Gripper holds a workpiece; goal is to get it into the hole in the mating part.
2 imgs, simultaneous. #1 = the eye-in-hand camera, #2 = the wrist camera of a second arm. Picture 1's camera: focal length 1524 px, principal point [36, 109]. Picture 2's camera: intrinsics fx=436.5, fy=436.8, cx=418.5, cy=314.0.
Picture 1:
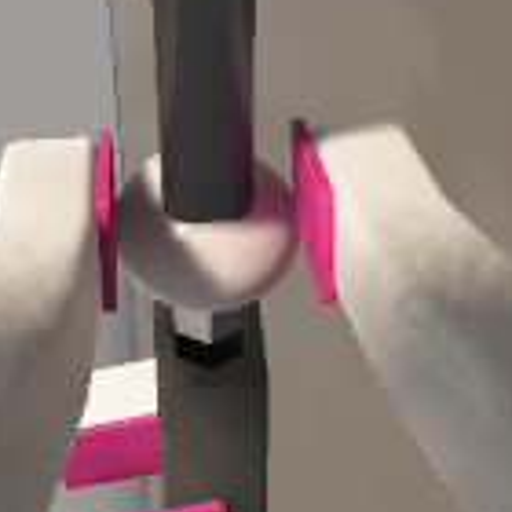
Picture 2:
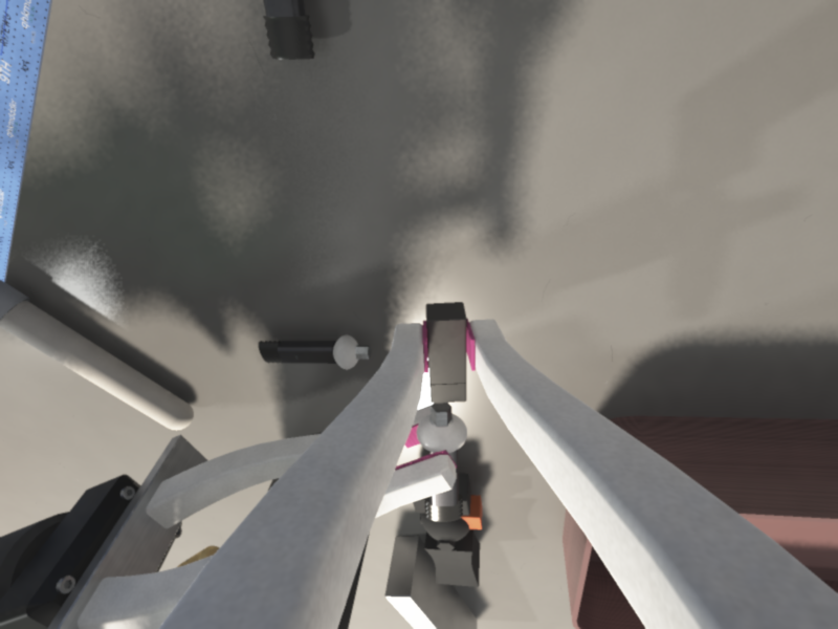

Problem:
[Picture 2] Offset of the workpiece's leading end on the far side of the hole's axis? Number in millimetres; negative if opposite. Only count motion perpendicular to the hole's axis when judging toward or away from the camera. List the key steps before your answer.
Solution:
Picture 2: tip at [441, 406], hole at [447, 391]
Picture 1: tip at [207, 317], hole at [208, 340]
Let g be the gap along the axis, d the offset away from picture 2's camera, and s the offset to the right in picture 2
s ≈ -2.0 mm
In picture 2 it looks 4.0 mm out along the axis: 0.77 g - 0.64 d - 0.01 s = 4.0
In picture 1 it looks -0.1 mm across the axis (right is positive): 1.0 d - 0.08 s = -0.1
Solving: g = 5.0 mm, d = -0.3 mm
=> -0.3
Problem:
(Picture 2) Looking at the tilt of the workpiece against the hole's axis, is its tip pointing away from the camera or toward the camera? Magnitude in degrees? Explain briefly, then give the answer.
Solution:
Tip at [441, 406]
30 mm back along its center line: [443, 477]
If it were straight, that would be at [443, 478]
The difference has a component of 0.3 px away from the camera
At about 2.58 px/mm, that's 0.3 / 2.58 = 0.1 mm
Its rear end leans asin(0.1 / 30) = 0° that way
=> 0°
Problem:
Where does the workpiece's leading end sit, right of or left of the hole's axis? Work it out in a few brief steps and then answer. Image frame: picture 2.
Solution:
Tip at [441, 406], hole at [447, 391]
Gap along the axis ≈ 5.0 mm
Pushed straight in, it lands at [440, 392]
Its miss has a component of 7.1 px left
Scale that way ≈ 3.59 px/mm
Offset = 7.1 / 3.59 = 2.0 mm
=> left
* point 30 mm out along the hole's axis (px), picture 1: [201, 50]
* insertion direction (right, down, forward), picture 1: [0.09, 0.77, 0.63]
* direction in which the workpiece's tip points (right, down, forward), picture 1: [0.08, 0.77, 0.64]
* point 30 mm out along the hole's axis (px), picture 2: [449, 466]
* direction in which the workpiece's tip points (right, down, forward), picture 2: [-0.05, -0.87, -0.50]
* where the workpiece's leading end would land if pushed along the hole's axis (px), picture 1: [208, 359]
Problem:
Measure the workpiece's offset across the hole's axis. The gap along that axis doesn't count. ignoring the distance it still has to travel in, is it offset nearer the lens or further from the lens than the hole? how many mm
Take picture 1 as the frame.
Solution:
nearer the lens, 2.0 mm
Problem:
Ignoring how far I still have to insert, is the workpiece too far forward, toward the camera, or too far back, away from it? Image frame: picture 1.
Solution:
It's too far forward.
